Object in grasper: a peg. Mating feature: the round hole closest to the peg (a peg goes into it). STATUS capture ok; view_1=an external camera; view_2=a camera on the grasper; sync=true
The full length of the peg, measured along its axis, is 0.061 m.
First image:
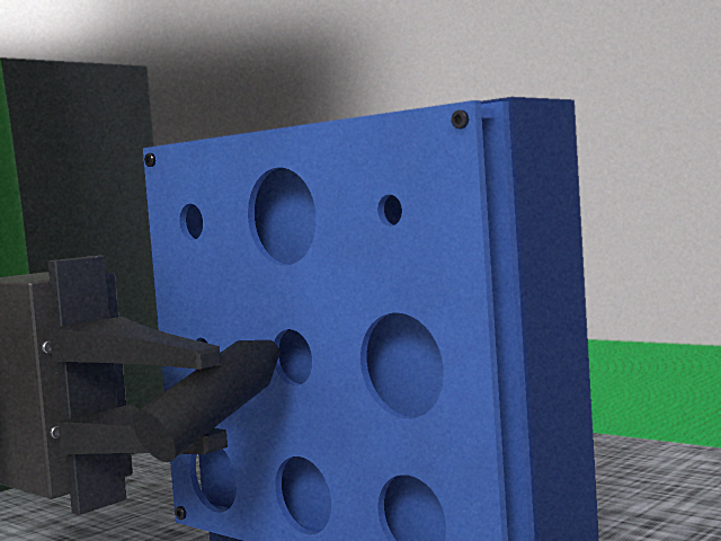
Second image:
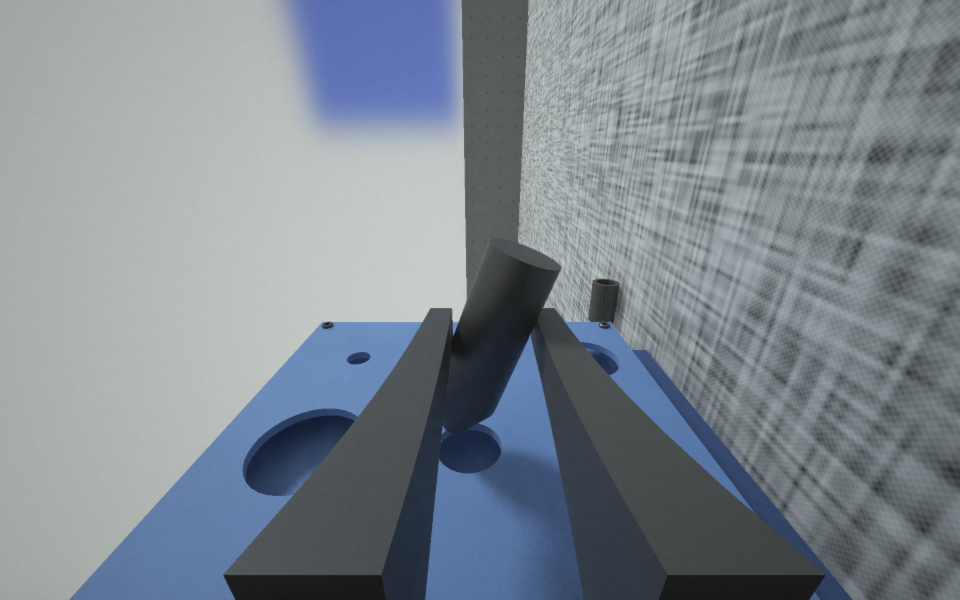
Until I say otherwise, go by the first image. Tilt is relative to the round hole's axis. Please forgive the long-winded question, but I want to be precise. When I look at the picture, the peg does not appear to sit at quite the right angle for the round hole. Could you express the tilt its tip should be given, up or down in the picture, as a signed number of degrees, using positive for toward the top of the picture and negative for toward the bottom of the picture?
-19°

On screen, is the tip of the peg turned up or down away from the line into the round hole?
up
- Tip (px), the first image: [272, 348]
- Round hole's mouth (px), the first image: [291, 357]
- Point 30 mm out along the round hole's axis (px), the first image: [232, 371]
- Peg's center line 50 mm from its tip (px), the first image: [176, 419]
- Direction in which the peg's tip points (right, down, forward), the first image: [0.59, -0.43, 0.68]
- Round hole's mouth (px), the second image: [469, 445]
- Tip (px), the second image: [453, 424]
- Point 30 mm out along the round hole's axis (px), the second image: [467, 370]
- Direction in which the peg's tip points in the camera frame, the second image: [-0.34, 0.87, 0.36]
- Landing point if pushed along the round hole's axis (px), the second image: [454, 446]
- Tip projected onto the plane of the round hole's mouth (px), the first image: [290, 344]
